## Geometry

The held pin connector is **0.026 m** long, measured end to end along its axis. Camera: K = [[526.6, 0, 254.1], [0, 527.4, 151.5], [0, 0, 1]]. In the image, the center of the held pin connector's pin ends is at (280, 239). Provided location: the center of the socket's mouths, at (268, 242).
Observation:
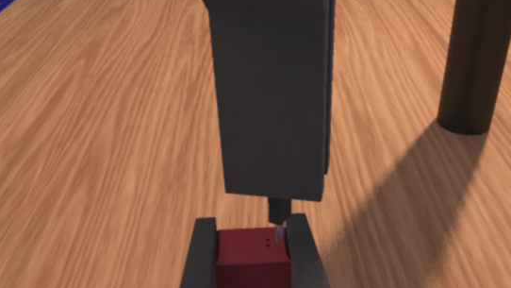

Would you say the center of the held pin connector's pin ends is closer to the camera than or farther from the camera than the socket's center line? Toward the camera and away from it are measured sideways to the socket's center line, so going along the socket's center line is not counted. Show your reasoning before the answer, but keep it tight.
Tip at (280, 239), socket at (268, 242)
Gap along the axis ≈ 2.8 mm
Pushed straight in, it lands at (280, 248)
Its miss has a component of 6.3 px closer to the camera
Scale that way ≈ 2.35 px/mm
Offset = 6.3 / 2.35 = 2.7 mm
Answer: Closer
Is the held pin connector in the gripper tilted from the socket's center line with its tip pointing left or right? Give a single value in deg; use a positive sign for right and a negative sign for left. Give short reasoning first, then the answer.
Tip at (280, 239)
10 mm back along its center line: (280, 207)
If it were straight, that would be at (279, 207)
The difference has a component of 0.4 px right
At about 3.96 px/mm, that's 0.4 / 3.96 = 0.1 mm
Its back end leans asin(0.1 / 10) = 1° that way, so its tip points left
Answer: -1
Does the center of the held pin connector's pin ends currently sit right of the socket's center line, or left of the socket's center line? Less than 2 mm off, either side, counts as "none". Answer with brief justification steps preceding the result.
Tip at (280, 239), socket at (268, 242)
Gap along the axis ≈ 2.8 mm
Pushed straight in, it lands at (280, 248)
Its miss has a component of 11.7 px right
Scale that way ≈ 3.75 px/mm
Offset = 11.7 / 3.75 = 3.1 mm
Answer: Right
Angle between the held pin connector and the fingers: 1 degree
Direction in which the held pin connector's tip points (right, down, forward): [0.02, 0.88, 0.47]
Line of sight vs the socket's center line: 52 degrees
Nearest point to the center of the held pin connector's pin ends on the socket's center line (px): (268, 233)
